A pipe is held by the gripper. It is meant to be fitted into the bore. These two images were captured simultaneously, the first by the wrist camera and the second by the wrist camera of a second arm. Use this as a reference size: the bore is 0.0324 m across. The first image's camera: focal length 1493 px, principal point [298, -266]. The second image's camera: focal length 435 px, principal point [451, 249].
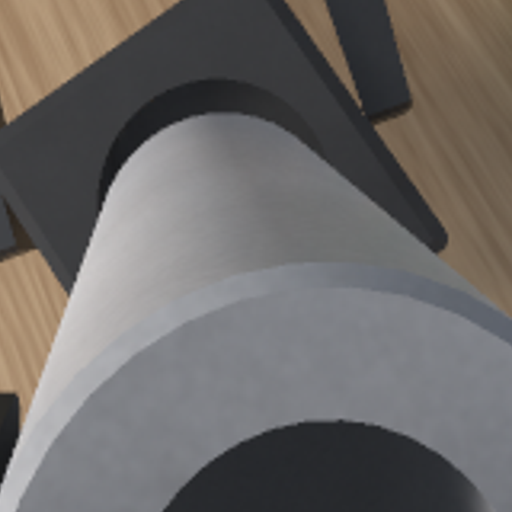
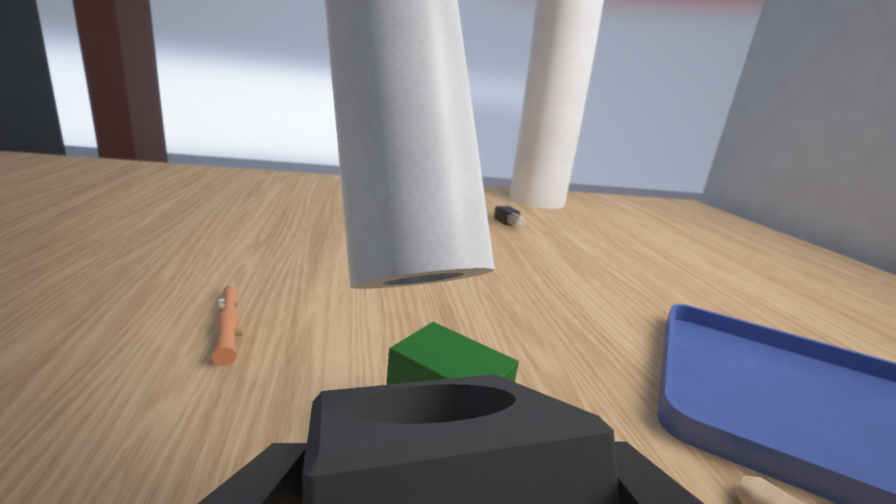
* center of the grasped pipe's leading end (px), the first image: [222, 241]
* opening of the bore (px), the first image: [215, 200]
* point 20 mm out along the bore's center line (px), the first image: [207, 218]
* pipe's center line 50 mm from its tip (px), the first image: [243, 320]
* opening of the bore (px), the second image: [433, 400]
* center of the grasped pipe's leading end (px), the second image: [423, 279]
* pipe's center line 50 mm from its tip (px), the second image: [398, 59]
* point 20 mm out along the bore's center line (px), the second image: [429, 298]
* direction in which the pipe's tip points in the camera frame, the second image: [0.12, 0.98, -0.14]
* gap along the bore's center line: 24.0 mm
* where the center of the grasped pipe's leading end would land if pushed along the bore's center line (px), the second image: [427, 397]
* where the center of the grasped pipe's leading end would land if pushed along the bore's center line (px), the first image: [230, 216]
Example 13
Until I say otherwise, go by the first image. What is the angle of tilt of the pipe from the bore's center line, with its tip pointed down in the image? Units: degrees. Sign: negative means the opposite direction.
0.1
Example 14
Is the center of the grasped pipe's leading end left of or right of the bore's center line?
right
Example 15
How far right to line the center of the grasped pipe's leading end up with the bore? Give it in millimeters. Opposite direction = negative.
-2.0
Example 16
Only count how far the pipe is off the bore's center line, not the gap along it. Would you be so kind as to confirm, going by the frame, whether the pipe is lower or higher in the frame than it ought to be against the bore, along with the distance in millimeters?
Lower, 2.1 mm
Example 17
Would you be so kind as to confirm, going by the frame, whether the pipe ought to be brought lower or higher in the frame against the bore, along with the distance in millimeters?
Higher, 2.1 mm
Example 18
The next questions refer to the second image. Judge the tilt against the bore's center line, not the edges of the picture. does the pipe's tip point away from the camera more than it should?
no
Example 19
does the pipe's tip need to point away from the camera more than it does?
yes
